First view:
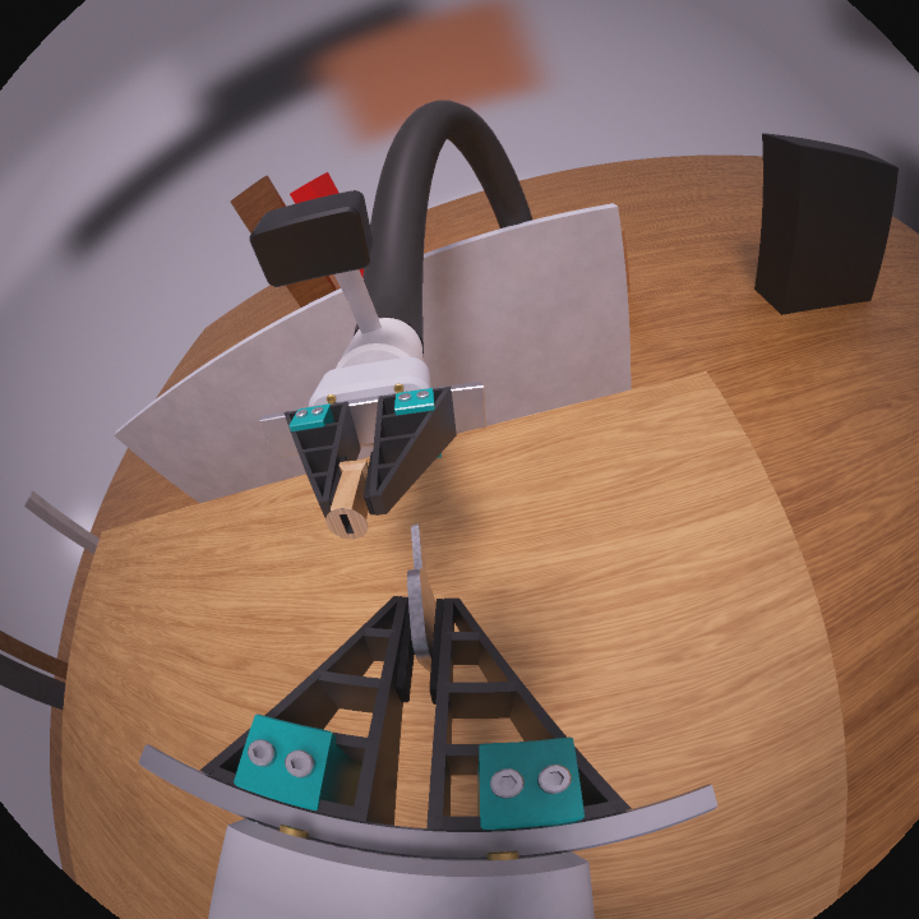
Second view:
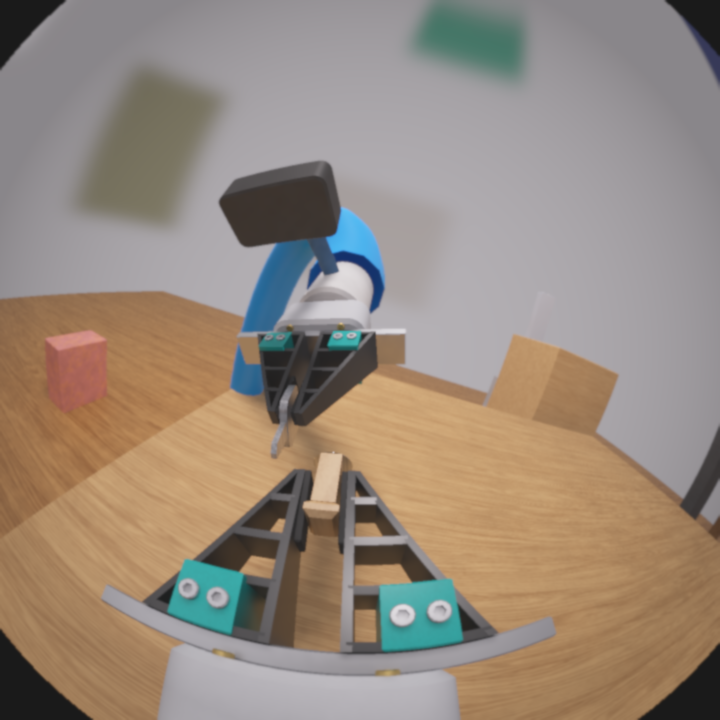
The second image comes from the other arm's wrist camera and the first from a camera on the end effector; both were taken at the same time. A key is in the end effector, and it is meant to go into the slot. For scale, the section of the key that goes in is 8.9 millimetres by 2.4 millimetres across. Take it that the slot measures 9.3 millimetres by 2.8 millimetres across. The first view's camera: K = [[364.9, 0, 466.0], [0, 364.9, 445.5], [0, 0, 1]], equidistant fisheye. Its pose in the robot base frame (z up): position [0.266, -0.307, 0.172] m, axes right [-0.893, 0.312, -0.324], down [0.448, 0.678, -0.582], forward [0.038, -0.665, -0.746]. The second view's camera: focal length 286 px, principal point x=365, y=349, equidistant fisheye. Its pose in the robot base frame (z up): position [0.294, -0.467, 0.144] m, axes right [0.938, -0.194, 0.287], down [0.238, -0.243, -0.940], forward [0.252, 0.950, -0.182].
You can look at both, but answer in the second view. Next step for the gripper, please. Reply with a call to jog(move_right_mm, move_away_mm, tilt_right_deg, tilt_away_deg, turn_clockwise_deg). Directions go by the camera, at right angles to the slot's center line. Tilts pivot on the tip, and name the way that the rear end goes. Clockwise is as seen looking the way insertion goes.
jog(22.9, -8.2, 1, -11, 2)
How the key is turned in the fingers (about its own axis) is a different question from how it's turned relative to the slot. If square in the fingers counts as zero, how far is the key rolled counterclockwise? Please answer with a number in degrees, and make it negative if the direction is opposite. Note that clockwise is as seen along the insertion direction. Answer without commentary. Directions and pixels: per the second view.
5
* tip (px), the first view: x=417, y=526
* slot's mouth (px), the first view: x=346, y=524
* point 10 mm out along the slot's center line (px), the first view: x=341, y=546
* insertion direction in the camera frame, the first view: [-0.06, -0.55, 0.83]
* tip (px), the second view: x=273, y=456
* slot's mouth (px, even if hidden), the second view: x=333, y=465
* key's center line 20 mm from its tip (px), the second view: x=284, y=429
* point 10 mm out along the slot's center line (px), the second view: x=336, y=446
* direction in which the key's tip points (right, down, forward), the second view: [0.03, 0.29, -0.96]
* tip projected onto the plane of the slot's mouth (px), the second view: x=272, y=460
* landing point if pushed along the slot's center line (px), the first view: x=417, y=521
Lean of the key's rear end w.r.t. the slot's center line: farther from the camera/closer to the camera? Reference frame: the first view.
farther
